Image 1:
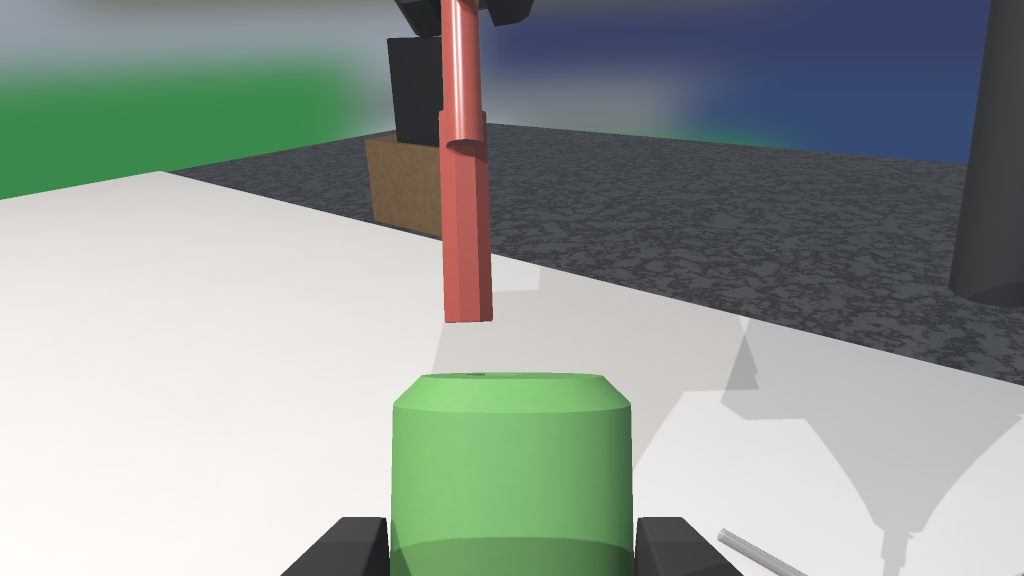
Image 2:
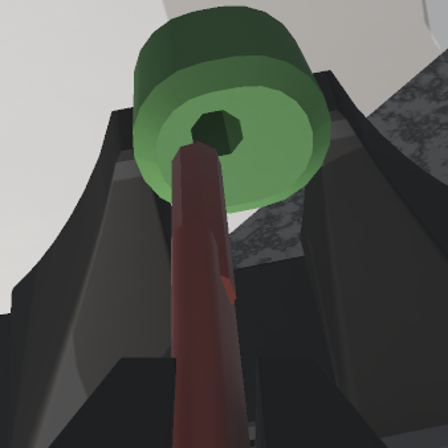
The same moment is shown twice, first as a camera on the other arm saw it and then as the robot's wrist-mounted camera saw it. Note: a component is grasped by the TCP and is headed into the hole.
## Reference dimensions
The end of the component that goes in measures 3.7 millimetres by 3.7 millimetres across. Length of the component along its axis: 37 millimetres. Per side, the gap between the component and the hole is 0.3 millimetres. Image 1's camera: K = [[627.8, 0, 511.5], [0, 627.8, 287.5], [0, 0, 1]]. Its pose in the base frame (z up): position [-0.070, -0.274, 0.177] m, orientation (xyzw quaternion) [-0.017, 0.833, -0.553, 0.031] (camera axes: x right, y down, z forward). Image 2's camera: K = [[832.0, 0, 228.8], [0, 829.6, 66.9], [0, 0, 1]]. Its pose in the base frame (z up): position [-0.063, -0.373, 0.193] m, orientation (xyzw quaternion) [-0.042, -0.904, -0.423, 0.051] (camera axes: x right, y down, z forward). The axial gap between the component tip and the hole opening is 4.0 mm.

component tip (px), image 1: (468, 322)
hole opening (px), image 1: (495, 374)
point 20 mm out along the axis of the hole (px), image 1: (495, 122)
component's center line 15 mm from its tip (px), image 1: (462, 131)
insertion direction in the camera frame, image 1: [0.00, 1.00, -0.10]
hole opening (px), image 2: (217, 134)
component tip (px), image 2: (196, 162)
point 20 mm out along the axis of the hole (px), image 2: (244, 276)
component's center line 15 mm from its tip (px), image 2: (203, 282)
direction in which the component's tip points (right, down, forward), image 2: [-0.07, -0.40, 0.91]
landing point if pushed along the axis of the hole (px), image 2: (193, 139)
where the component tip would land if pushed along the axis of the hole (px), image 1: (468, 374)
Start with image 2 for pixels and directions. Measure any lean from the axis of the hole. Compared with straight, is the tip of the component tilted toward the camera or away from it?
The tip is tilted 2° toward the camera.
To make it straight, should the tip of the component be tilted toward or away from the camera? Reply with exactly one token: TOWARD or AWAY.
AWAY
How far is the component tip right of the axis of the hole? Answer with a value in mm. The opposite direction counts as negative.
-2.0
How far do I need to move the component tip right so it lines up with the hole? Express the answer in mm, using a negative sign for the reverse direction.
2.0
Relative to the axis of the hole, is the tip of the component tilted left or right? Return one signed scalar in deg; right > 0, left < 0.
2
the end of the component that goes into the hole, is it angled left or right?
right
